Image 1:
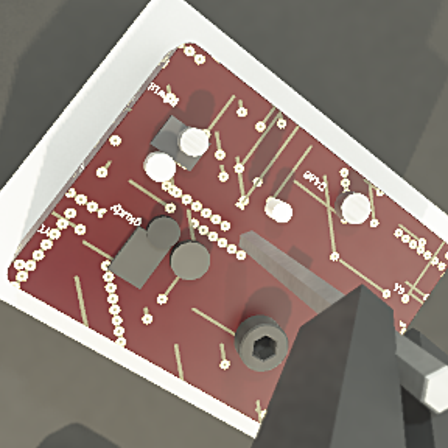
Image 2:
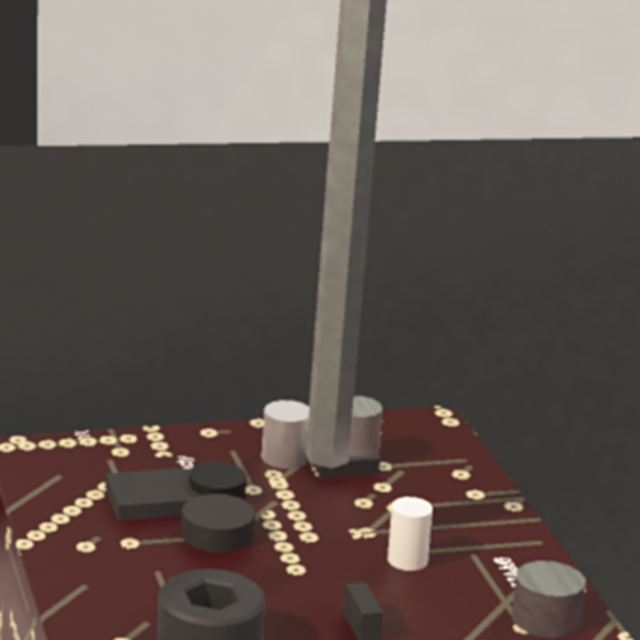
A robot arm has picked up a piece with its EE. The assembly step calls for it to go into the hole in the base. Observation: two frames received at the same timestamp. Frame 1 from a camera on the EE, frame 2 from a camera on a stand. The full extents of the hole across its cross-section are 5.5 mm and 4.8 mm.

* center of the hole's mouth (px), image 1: (265, 348)
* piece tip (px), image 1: (249, 241)
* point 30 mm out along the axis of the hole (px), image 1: (307, 406)
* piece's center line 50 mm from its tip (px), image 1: (335, 307)
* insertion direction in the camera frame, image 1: [-0.39, -0.13, 0.91]
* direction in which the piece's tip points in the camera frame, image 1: [-0.39, -0.11, 0.91]
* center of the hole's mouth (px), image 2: (212, 593)
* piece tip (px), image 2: (326, 460)
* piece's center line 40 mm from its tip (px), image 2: (355, 99)
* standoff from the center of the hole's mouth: 4 mm
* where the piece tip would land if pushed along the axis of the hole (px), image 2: (324, 496)
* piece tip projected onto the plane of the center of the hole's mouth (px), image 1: (244, 237)

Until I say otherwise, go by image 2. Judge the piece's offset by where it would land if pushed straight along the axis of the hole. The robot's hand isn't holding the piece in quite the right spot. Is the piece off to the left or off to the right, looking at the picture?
It's off to the right.

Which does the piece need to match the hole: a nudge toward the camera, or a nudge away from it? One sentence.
It needs a nudge toward the camera.

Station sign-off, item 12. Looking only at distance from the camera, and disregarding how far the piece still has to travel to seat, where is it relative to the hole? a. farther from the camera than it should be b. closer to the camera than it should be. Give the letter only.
a

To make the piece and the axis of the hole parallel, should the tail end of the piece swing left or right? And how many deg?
left, 1°

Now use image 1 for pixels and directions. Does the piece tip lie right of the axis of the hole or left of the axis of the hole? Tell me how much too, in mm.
left, 4 mm

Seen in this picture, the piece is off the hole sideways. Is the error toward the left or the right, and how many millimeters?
Toward the left, 4 mm
